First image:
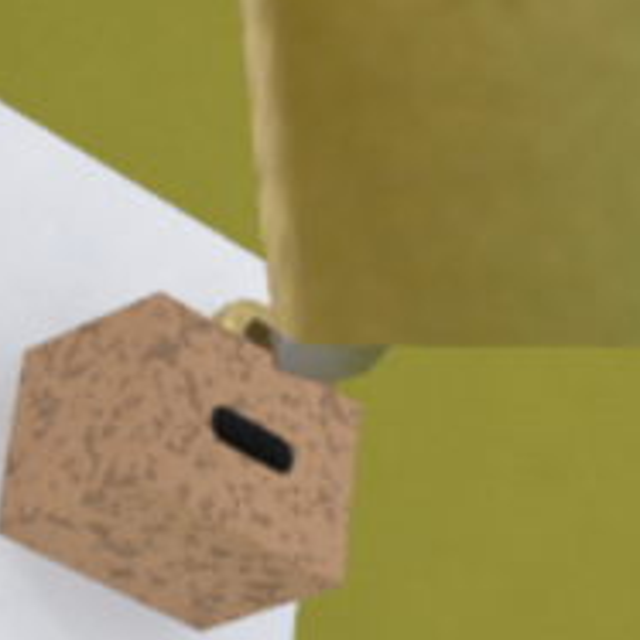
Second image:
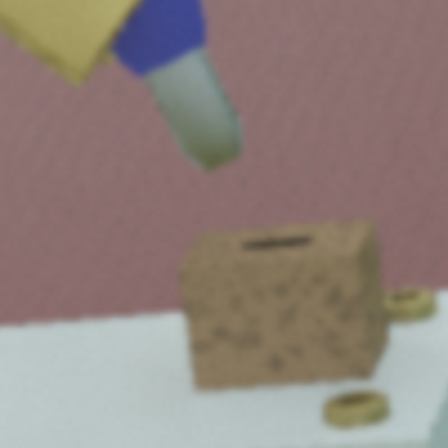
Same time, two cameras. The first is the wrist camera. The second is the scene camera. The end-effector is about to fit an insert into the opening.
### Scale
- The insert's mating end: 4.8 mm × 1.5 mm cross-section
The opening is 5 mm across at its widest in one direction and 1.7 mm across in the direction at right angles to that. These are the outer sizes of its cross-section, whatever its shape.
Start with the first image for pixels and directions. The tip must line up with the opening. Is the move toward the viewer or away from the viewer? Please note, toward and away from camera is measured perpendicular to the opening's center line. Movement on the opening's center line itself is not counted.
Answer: away
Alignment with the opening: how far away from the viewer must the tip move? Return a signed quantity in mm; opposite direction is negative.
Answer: 2
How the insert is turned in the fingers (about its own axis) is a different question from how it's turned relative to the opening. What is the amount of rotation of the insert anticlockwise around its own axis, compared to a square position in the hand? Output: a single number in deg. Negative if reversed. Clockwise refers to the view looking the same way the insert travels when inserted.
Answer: 0
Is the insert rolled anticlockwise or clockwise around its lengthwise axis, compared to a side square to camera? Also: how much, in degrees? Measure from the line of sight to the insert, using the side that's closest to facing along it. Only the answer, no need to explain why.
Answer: anticlockwise, 31 deg
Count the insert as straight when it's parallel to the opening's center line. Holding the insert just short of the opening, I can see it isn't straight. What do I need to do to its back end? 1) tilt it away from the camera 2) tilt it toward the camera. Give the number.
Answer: 1
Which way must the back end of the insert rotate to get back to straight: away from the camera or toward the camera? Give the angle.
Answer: Away from the camera, 12°
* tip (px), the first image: (302, 370)
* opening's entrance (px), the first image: (252, 440)
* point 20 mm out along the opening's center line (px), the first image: (600, 307)
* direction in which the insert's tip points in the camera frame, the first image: [-0.47, 0.47, 0.75]
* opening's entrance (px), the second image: (276, 243)
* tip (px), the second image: (224, 164)
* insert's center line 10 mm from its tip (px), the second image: (161, 38)
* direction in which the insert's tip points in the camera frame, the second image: [0.45, 0.89, 0.04]
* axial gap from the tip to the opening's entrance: 6 mm
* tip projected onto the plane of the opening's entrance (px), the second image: (235, 246)
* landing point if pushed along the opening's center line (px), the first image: (204, 409)
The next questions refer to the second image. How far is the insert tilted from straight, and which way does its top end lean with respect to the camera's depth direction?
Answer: 10 degrees, top end away from the camera
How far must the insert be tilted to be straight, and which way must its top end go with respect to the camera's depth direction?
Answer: 10 degrees, top end toward the camera
